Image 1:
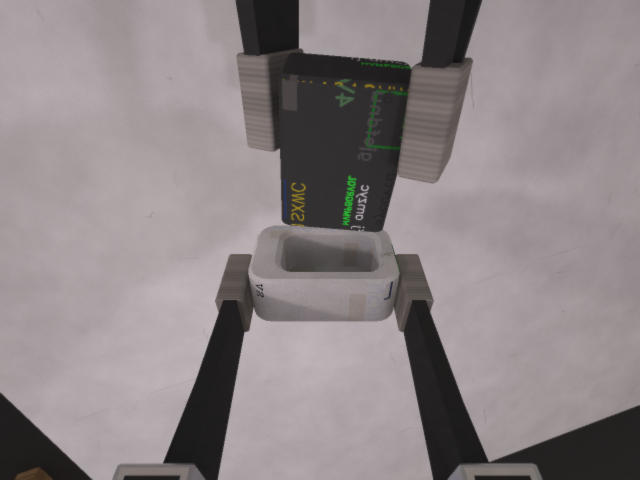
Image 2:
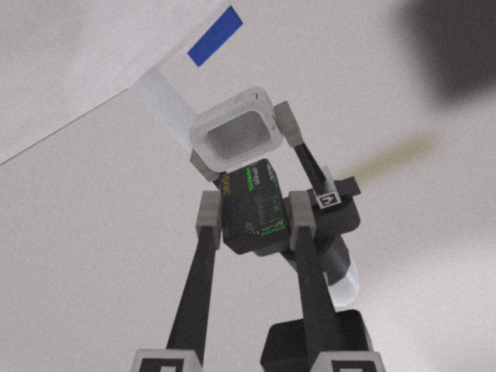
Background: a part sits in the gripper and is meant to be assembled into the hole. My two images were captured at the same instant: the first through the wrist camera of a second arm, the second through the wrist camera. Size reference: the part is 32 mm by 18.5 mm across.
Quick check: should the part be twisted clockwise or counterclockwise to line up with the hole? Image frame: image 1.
counterclockwise

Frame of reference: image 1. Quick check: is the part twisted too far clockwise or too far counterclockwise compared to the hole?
clockwise

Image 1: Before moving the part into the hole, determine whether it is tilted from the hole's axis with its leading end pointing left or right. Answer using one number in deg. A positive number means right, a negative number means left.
-4

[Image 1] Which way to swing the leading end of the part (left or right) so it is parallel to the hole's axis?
right

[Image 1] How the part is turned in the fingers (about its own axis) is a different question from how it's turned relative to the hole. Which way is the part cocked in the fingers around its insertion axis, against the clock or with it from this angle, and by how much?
Against the clock, 24°

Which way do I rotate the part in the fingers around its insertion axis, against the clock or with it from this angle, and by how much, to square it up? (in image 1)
With the clock, 24°

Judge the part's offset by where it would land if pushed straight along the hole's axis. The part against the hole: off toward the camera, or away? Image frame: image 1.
toward the camera

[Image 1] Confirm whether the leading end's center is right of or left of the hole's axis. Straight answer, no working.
right

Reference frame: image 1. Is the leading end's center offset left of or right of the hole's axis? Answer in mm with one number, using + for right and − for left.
0.8

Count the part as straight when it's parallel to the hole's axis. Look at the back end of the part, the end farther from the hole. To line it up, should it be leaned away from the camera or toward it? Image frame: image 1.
Away

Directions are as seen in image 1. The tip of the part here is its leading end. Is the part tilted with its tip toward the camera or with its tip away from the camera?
It's tilted 9° with its tip away from the camera.
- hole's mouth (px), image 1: (329, 248)
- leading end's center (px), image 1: (332, 211)
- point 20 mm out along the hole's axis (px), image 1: (330, 205)
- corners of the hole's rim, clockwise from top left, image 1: (284, 231), (373, 231), (382, 268), (278, 268)
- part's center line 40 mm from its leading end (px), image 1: (347, 86)
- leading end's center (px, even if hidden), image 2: (247, 176)
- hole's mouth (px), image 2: (238, 138)
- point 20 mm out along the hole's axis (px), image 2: (237, 155)
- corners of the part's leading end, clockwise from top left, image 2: (219, 177), (265, 157), (275, 175), (232, 192)
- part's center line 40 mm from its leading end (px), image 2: (257, 232)
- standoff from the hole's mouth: 24.7 mm
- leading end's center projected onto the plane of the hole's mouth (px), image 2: (248, 153)
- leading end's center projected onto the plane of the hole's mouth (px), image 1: (331, 269)
